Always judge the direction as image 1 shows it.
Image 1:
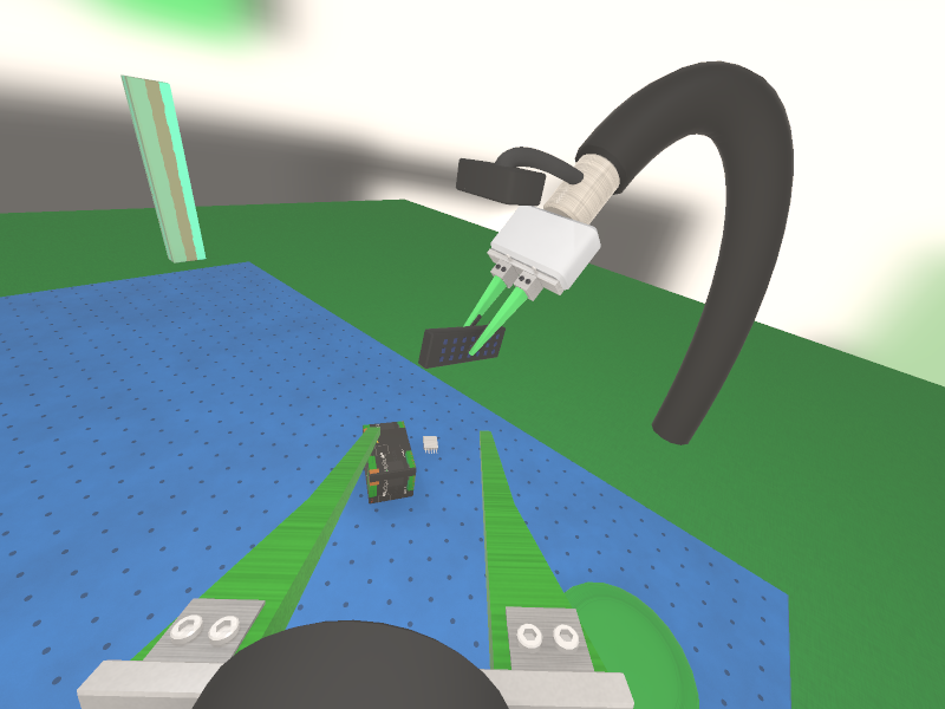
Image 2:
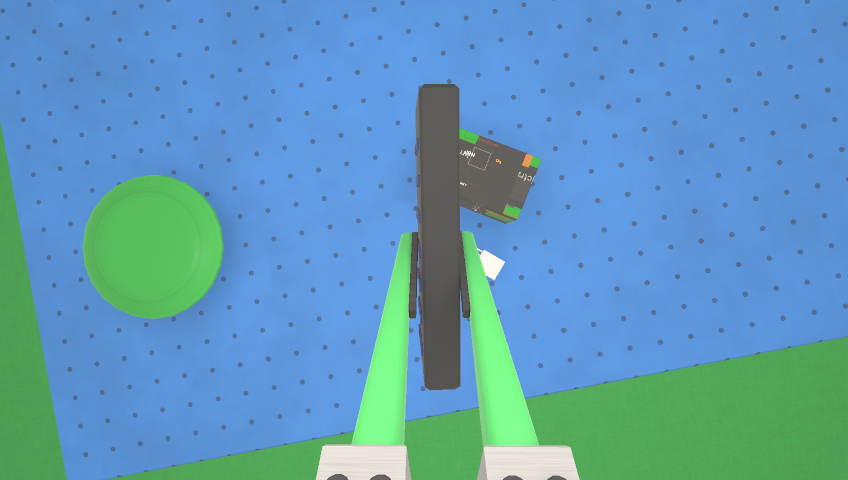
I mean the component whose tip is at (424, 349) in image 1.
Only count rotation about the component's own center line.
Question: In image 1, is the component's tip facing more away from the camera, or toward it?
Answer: Toward
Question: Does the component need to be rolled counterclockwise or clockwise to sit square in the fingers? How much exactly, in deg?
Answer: 4.3° clockwise
